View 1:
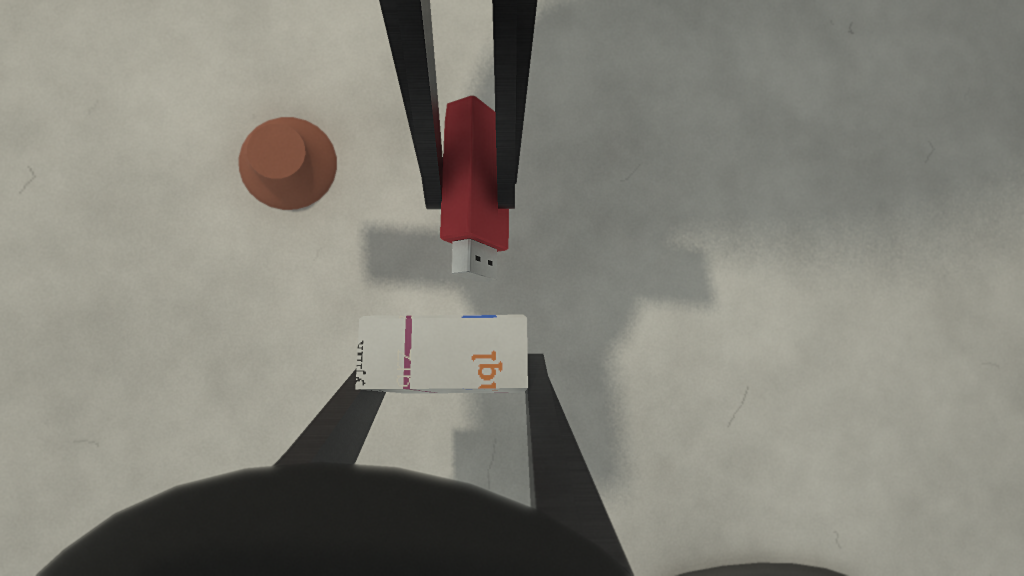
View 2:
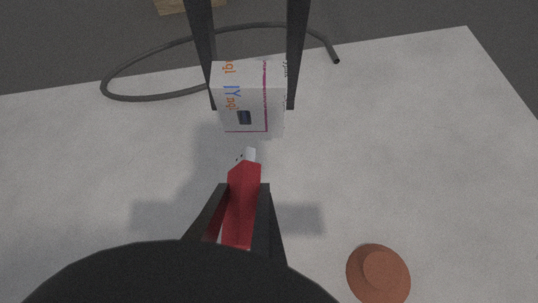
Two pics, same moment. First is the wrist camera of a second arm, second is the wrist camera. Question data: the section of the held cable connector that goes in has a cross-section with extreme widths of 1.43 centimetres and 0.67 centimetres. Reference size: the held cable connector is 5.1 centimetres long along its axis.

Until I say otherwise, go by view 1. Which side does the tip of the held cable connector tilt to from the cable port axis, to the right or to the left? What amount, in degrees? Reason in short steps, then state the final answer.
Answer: Tip at (474, 277)
50 mm back along its center line: (478, 118)
If it were straight, that would be at (475, 121)
The difference has a component of 3.2 px to the right
At about 3.23 px/mm, that's 3.2 / 3.23 = 1.0 mm
Its back end leans asin(1.0 / 50) = 1° that way, so its tip points to the left
=> left, 1°

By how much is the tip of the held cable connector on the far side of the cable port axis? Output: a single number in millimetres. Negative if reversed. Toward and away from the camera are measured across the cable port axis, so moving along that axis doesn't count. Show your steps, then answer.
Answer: View 1: tip at (474, 277), cable port at (472, 330)
View 2: tip at (245, 151), cable port at (244, 117)
Let g be the gap along the axis, d the offset away from view 1's camera, and s the offset to the right in view 1
s ≈ 0.4 mm
In view 1 it looks 15.5 mm out along the axis: 0.99 g - 0.13 d = 15.5
In view 2 it looks 18.7 mm out along the axis: 0.85 g + 0.51 d + 0.1 s = 18.7
Solving: g = 16.8 mm, d = 8.6 mm
=> 8.6

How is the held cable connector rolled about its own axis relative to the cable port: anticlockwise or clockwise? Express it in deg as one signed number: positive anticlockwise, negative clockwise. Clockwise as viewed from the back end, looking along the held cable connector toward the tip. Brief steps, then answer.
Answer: Across its tip, its midline runs from (465, 278) to (483, 276)
Matched to the cable port, that would run from (463, 277) to (485, 277)
So it's rolled about 32° clockwise
=> -32

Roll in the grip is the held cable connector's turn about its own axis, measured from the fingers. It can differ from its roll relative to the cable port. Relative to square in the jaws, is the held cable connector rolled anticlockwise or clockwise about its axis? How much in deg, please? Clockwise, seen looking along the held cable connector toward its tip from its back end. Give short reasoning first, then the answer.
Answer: Across its tip, its midline runs from (465, 278) to (483, 276)
Square in the fingers, that would run from (463, 277) to (485, 277)
So it's rolled about 32° clockwise
=> clockwise, 32°
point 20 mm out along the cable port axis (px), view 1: (473, 259)
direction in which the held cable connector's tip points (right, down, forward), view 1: [-0.02, 0.98, -0.18]
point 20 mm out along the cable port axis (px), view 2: (242, 150)
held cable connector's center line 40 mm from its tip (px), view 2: (239, 224)
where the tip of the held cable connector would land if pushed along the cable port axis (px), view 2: (246, 125)
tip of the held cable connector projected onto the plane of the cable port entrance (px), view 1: (474, 334)
